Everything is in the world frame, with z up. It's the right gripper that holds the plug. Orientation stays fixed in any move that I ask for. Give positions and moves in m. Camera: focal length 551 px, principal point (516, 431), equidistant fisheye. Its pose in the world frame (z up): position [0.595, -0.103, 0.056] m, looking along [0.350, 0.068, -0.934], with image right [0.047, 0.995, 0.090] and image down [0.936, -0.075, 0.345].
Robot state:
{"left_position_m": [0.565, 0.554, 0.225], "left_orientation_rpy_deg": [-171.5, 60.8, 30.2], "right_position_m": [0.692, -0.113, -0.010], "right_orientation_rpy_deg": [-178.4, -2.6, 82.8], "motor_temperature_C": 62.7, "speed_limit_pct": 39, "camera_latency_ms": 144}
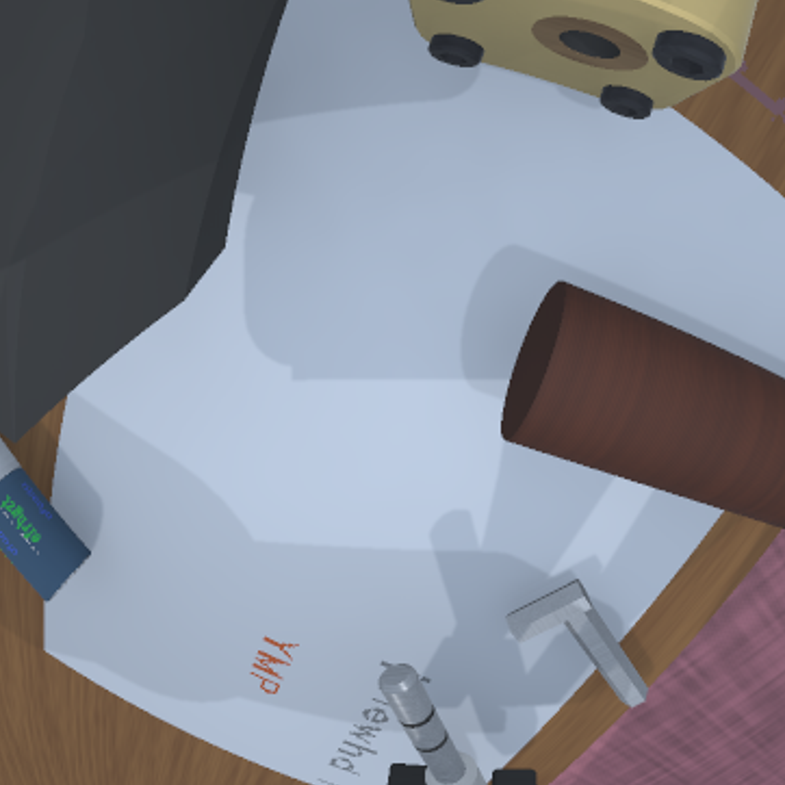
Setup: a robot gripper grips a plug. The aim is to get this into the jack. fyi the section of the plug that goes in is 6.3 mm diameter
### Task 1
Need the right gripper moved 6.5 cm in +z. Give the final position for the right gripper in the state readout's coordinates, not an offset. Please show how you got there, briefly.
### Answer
Now at [0.692, -0.113, -0.010]
Move by [0.000, 0.000, 0.065]
x: 0.692 + 0.000 = 0.692
y: -0.113 + 0.000 = -0.113
z: -0.010 + 0.065 = 0.055
So: [0.692, -0.113, 0.055]

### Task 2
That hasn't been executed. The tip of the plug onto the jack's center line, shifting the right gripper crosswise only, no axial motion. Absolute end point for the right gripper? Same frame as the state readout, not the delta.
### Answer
[0.693, -0.111, -0.005]
